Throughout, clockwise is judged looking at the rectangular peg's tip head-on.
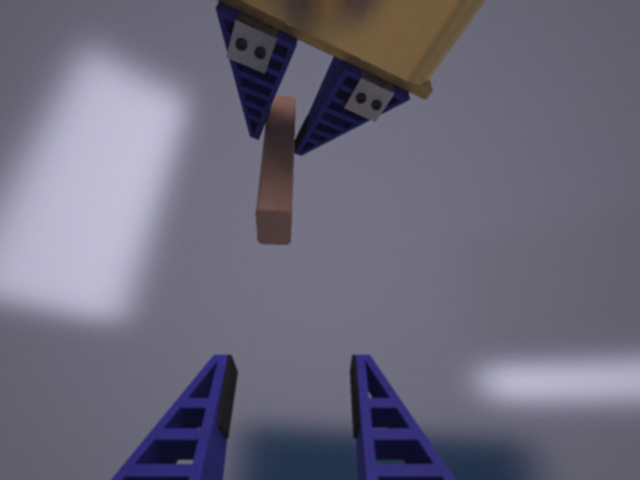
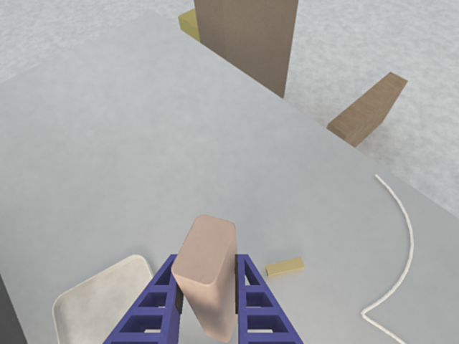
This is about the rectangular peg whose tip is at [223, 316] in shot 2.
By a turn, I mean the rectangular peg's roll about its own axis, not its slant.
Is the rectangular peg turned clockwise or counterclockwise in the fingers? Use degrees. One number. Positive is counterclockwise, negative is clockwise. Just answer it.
19
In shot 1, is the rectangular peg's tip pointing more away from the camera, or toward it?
toward
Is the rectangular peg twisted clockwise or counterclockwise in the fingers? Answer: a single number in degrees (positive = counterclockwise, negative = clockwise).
19
